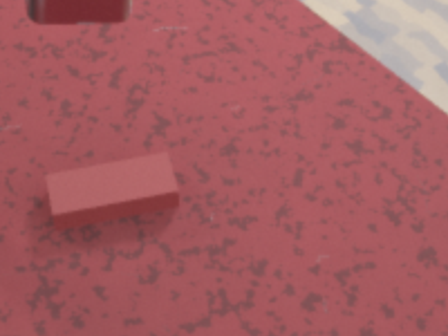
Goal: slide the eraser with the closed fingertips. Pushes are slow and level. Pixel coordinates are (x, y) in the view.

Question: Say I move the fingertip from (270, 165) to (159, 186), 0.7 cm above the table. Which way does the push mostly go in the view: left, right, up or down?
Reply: left

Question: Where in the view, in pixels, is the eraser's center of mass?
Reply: (112, 190)

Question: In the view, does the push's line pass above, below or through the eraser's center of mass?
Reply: Through it

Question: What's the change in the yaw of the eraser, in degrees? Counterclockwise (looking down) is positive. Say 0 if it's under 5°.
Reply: 0
